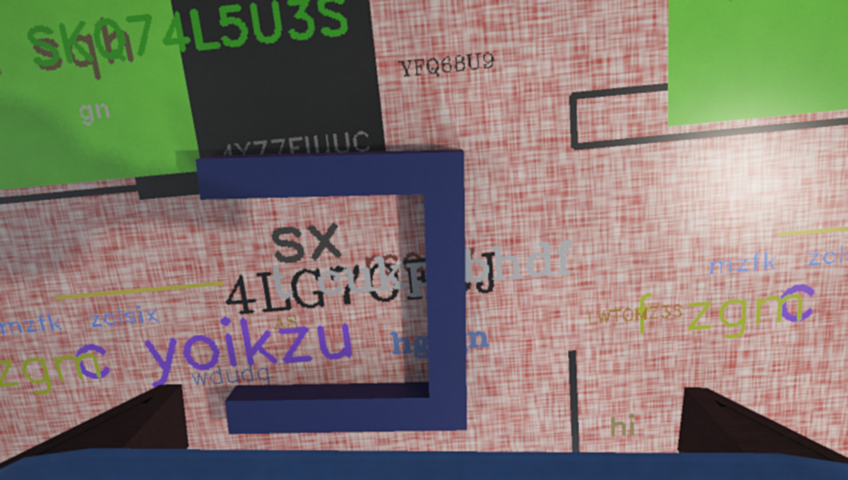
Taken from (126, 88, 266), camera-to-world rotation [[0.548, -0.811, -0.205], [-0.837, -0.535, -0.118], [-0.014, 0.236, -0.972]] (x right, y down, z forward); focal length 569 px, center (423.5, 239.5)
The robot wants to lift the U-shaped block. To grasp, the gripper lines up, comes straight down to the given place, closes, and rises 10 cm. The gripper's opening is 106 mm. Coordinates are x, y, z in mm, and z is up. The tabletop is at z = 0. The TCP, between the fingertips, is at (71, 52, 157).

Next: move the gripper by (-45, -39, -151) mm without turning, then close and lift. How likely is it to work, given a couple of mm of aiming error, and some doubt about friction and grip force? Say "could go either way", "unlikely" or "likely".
likely

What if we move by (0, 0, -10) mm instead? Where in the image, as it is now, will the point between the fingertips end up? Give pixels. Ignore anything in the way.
(431, 393)

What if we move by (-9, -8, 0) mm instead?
(439, 468)

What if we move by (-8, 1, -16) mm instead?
(412, 405)

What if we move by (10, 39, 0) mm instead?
(295, 283)
